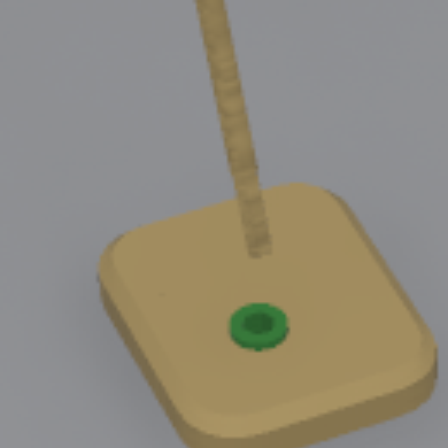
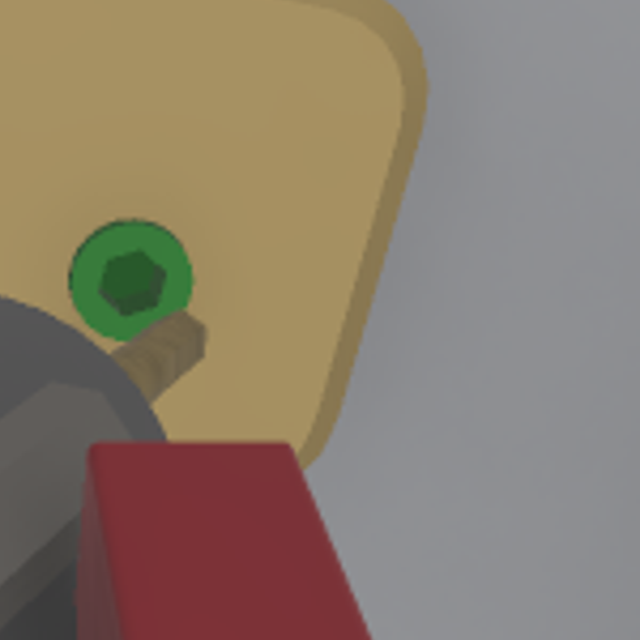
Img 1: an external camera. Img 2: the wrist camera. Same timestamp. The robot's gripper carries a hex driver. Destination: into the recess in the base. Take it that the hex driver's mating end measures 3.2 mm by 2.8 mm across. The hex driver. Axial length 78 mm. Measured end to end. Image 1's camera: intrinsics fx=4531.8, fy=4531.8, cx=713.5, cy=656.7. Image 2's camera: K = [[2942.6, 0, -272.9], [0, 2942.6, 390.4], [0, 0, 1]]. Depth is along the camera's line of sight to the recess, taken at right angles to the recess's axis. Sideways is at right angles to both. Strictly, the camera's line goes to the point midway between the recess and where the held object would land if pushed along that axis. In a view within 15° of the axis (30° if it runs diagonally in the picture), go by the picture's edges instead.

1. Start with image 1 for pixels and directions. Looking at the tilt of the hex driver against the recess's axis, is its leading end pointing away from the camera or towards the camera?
Towards
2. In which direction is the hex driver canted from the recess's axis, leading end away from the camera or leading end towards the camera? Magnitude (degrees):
Towards, 20°
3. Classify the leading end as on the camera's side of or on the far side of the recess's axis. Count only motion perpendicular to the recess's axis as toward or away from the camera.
Camera's side
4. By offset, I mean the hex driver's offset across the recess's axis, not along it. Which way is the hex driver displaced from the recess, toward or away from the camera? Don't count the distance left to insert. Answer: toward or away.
toward
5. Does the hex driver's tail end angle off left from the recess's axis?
Yes
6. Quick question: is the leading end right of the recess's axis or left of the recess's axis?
Right
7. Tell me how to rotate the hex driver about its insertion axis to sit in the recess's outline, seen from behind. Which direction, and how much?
Clockwise, 12 degrees
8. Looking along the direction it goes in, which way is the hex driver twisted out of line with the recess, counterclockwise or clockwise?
It's twisted 12° counterclockwise out of line.
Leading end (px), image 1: [260, 251]
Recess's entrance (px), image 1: [258, 323]
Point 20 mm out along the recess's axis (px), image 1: [251, 195]
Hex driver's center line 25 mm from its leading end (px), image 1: [219, 47]
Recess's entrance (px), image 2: [132, 283]
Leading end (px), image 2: [180, 338]
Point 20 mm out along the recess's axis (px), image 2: [185, 386]
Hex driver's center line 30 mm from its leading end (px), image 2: [24, 465]
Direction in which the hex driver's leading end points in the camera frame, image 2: [0.36, -0.20, 0.91]
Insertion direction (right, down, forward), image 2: [0.00, -0.29, 0.96]
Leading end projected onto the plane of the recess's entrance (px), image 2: [149, 280]
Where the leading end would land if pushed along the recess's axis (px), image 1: [264, 327]
